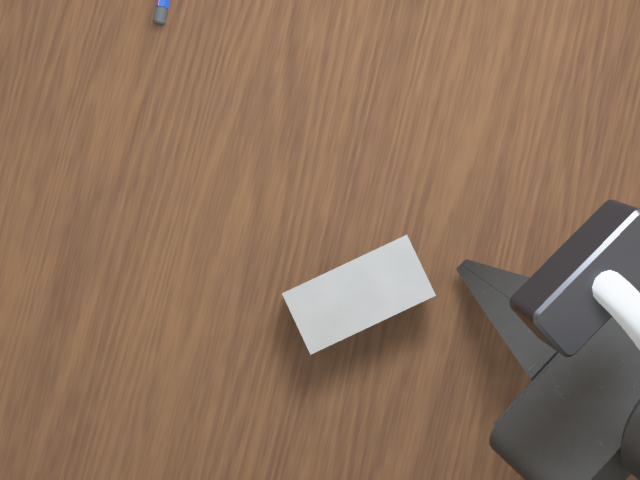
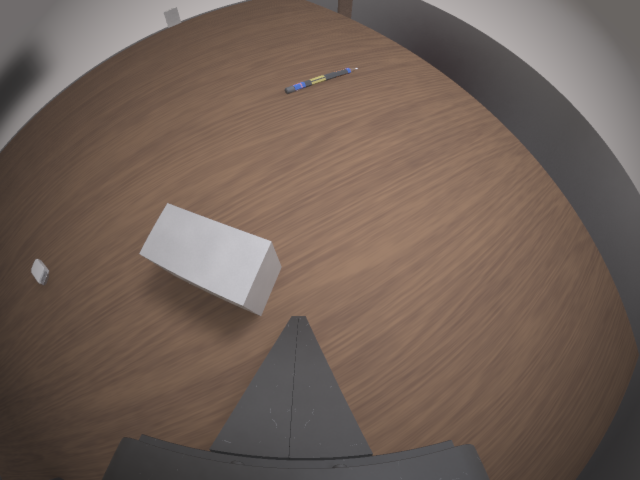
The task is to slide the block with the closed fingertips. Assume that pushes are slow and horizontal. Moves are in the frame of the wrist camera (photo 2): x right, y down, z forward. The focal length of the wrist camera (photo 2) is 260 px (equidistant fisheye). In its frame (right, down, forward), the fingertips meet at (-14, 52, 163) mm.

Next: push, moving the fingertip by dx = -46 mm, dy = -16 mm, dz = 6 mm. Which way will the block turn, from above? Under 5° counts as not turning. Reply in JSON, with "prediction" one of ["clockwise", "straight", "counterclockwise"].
{"prediction": "clockwise"}

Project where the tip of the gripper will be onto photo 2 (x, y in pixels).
(232, 291)

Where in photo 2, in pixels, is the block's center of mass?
(212, 261)
